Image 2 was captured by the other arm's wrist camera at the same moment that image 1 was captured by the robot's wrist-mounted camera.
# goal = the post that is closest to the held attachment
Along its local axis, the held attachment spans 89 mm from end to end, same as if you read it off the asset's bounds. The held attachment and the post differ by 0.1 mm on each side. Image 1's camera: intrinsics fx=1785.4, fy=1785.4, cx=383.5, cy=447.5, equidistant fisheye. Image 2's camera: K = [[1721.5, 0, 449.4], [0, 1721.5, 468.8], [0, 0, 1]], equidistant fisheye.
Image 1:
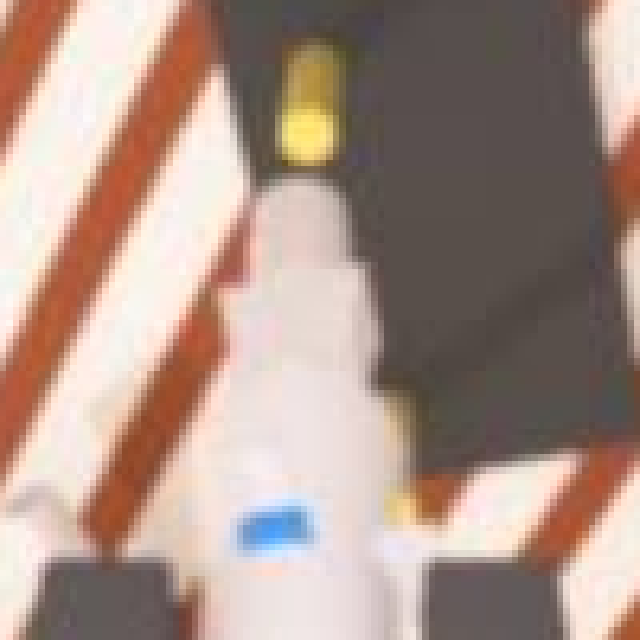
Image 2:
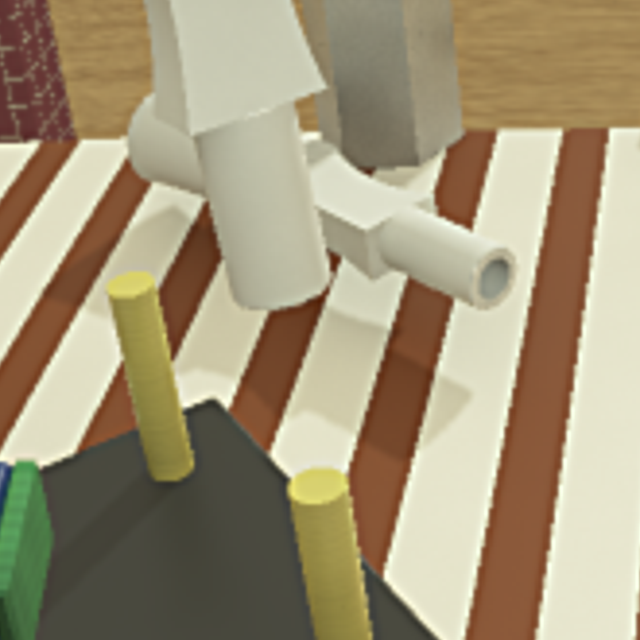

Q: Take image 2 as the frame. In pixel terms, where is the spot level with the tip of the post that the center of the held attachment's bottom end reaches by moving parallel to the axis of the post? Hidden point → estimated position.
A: (313, 476)

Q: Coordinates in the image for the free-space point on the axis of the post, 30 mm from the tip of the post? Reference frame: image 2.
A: (281, 262)

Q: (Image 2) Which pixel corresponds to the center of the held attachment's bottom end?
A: (282, 288)

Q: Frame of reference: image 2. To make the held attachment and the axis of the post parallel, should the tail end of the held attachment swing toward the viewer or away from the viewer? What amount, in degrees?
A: 7.4 degrees toward

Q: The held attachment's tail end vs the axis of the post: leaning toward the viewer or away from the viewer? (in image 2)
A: Away

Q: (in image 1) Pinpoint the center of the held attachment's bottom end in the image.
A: (299, 219)

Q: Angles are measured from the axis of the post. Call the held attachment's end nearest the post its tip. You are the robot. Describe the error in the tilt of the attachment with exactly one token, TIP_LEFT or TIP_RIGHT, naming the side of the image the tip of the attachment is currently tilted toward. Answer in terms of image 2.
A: TIP_RIGHT

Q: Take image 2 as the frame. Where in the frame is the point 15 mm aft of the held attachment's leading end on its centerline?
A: (252, 160)

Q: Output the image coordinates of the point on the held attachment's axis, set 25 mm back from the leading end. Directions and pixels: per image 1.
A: (299, 334)

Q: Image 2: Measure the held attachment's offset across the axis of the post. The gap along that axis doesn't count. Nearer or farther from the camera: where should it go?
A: nearer

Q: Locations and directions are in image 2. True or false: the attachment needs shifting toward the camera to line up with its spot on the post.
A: True

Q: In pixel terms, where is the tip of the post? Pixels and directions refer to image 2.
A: (317, 485)

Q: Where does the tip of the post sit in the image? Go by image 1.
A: (307, 136)

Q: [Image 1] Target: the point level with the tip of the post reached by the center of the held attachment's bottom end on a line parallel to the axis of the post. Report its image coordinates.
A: (307, 149)

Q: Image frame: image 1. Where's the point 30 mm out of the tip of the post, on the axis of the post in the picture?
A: (297, 218)
